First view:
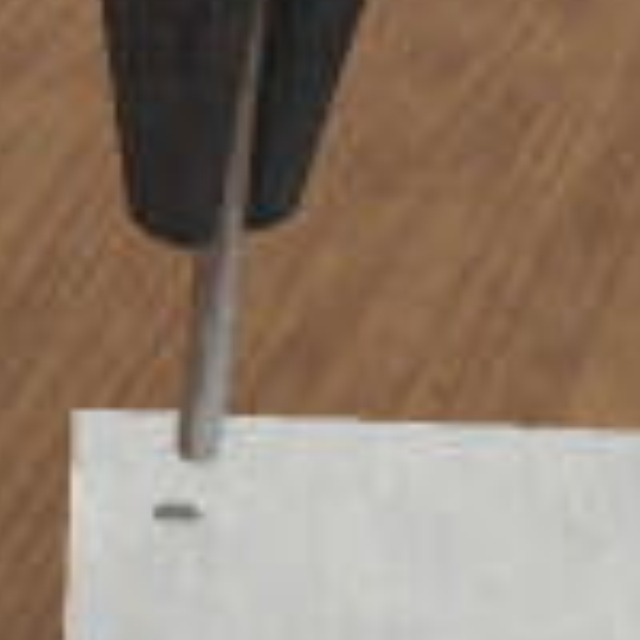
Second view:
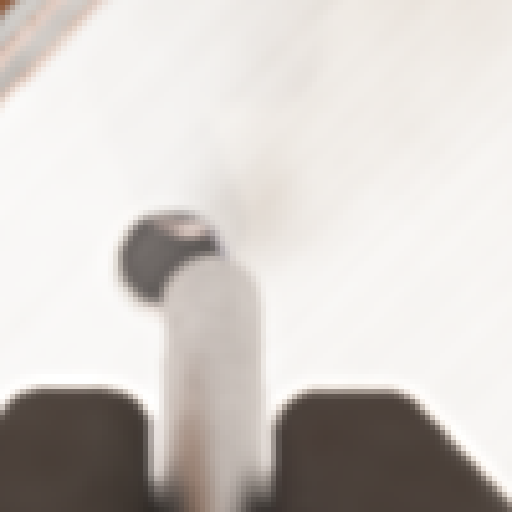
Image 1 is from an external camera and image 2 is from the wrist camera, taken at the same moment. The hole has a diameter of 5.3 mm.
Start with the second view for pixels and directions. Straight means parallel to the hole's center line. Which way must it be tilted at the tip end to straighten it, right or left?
right
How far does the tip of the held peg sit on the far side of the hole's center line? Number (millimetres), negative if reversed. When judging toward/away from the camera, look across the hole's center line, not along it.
-1
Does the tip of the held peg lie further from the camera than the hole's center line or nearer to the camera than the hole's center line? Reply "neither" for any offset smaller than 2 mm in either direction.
neither
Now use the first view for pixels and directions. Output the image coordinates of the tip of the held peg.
(197, 458)
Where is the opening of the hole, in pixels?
(177, 510)
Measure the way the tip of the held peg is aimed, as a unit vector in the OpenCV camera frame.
[-0.04, 0.90, 0.44]
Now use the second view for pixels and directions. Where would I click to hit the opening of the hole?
(169, 265)
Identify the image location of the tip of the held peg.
(213, 299)
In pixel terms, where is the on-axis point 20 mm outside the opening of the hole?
(140, 403)
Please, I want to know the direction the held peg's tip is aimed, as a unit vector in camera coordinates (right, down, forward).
[0.02, -0.35, 0.94]
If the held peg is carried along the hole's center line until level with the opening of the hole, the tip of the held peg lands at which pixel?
(219, 264)
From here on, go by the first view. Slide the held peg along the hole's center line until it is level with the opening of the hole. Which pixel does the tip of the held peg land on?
(194, 503)
